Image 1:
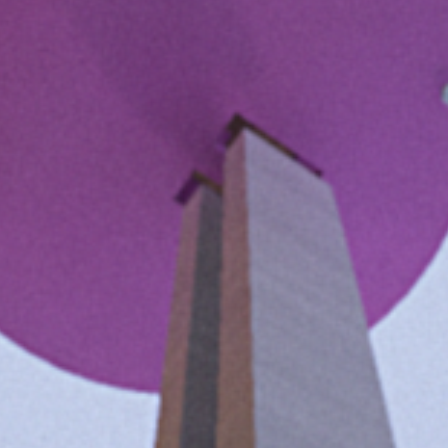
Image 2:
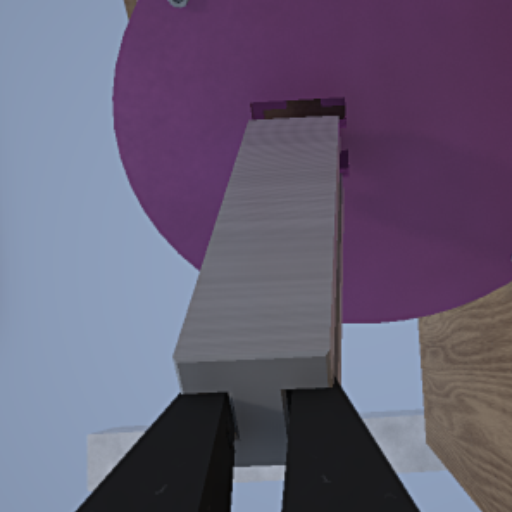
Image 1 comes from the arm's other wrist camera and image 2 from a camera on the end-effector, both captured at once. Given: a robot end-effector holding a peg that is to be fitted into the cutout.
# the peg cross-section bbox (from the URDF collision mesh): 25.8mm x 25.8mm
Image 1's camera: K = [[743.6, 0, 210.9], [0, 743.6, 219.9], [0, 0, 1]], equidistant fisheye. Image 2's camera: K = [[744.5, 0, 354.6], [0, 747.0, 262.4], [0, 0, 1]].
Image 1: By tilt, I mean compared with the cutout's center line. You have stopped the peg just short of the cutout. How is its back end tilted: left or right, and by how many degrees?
Left, 6°
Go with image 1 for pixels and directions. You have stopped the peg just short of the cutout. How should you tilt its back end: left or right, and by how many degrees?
Right, 6°
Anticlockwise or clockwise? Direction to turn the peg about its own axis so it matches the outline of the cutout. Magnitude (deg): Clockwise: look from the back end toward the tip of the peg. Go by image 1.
0°
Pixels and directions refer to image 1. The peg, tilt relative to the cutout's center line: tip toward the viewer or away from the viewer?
toward
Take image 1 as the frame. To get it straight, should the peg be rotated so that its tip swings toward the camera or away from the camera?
Away from the camera
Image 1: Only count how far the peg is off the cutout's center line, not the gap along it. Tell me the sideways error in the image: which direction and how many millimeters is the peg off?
Right, 1 mm
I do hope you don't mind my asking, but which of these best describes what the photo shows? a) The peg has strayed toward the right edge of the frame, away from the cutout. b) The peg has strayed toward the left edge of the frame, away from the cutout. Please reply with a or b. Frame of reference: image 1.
a
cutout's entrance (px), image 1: (248, 186)
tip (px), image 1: (256, 195)
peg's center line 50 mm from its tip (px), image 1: (263, 314)
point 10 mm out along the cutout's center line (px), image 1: (251, 198)
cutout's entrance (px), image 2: (301, 141)
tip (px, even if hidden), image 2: (297, 158)
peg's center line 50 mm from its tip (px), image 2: (285, 243)
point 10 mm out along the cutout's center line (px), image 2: (301, 159)
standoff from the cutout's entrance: 8 mm
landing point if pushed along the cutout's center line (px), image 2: (298, 144)
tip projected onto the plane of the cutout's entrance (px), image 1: (253, 185)
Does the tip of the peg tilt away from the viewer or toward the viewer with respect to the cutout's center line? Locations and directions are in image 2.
away
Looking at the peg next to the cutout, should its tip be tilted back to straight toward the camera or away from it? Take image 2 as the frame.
Its tip should be tilted back toward the camera.
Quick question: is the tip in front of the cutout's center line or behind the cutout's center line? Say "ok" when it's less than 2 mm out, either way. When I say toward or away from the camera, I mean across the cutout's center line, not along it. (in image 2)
ok
